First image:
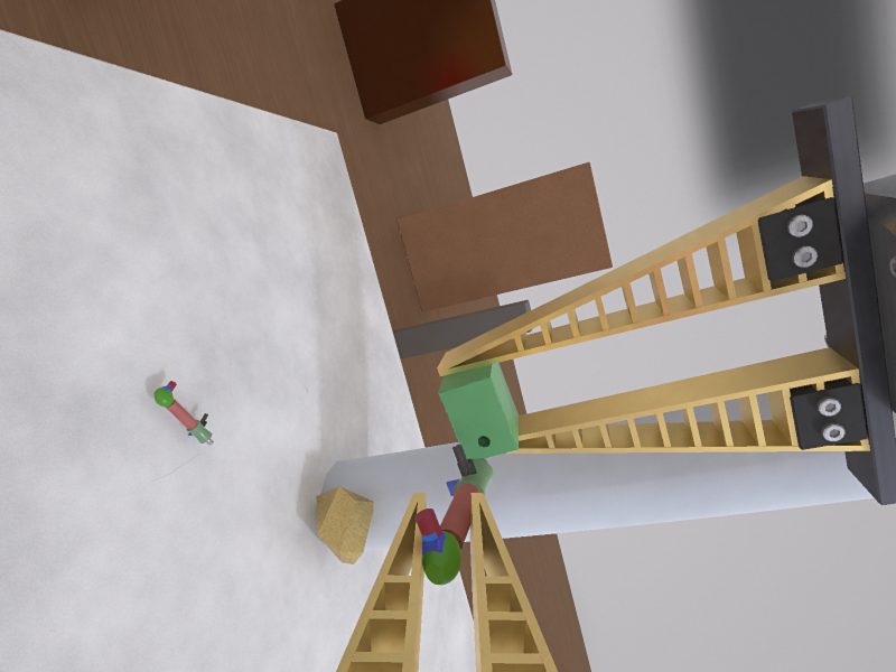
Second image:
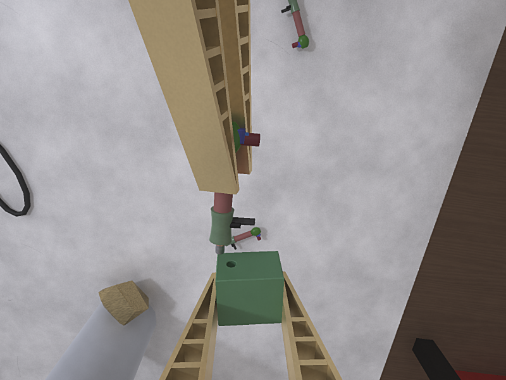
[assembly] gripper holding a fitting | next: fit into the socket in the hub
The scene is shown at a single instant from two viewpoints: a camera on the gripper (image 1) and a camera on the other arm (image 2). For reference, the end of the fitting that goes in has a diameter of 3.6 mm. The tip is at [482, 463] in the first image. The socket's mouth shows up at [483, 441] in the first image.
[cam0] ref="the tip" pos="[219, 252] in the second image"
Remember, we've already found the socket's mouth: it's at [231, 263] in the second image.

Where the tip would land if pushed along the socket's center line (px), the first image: [483, 455]
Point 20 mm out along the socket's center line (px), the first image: [478, 479]
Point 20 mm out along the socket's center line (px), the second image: [229, 219]
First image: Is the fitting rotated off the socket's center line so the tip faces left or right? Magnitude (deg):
8° right
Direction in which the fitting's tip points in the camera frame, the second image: [-0.09, 0.94, 0.33]
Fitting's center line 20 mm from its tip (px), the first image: [466, 499]
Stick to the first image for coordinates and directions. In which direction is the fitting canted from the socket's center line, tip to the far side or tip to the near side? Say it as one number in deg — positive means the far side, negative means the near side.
2
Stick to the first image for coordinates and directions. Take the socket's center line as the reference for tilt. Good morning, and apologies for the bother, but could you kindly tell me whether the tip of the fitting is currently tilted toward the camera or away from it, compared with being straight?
Away
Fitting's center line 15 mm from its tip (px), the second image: [222, 216]
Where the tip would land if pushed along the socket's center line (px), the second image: [220, 261]
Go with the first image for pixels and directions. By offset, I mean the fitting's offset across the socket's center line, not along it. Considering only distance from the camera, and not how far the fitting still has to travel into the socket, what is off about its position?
It is too far from the camera
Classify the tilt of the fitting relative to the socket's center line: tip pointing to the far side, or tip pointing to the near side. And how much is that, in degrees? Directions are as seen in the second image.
6° to the near side
